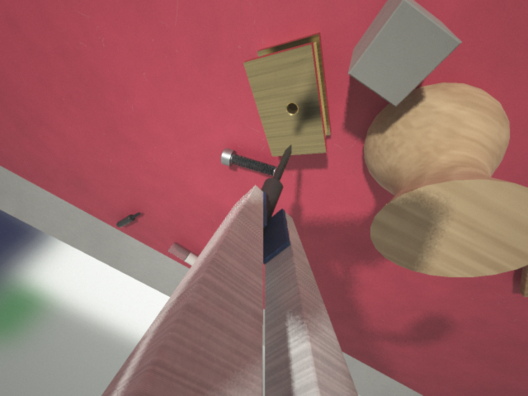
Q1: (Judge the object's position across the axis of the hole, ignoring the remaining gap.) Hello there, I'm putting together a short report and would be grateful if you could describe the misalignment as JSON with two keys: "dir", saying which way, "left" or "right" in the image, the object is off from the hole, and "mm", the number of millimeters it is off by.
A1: {"dir": "right", "mm": 9.5}
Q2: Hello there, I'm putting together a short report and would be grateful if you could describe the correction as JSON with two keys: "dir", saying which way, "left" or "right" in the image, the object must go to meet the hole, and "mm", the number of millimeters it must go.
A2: {"dir": "left", "mm": 9.5}
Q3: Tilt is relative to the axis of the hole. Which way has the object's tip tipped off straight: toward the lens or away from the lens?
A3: Toward the lens, by 8°.
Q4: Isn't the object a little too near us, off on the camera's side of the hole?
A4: No
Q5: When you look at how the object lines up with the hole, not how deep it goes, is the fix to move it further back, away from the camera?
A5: No
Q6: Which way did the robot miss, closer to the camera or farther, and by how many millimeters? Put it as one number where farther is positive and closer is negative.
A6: +18.7 mm
